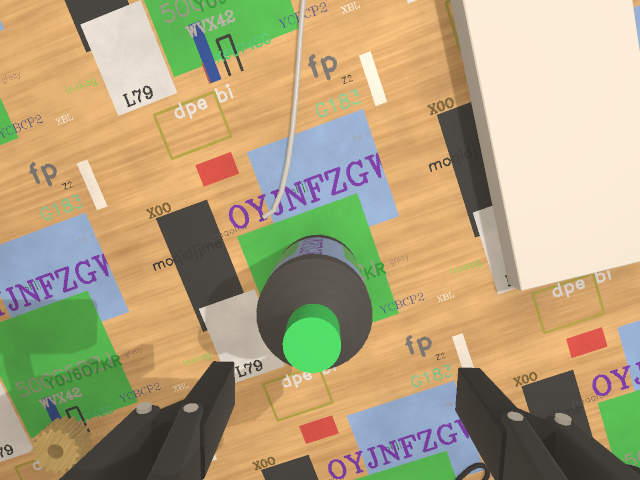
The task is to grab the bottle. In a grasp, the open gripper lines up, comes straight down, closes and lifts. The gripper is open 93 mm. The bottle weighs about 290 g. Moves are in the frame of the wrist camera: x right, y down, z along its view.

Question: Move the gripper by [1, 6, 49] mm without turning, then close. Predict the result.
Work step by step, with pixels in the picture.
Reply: Open fingertips: [254, 363] and [427, 367]
Their height above the table: 123 mm
Way in: clear.
The fingers overlap it by 22 mm from their tips.
They meet a corner or a slope.
That's too steep for friction to hold.
Answer: It slips out as the fingers close.

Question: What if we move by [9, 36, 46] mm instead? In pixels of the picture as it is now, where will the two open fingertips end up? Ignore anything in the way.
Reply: [269, 422] and [444, 426]

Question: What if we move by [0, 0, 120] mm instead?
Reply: [269, 325] and [400, 328]
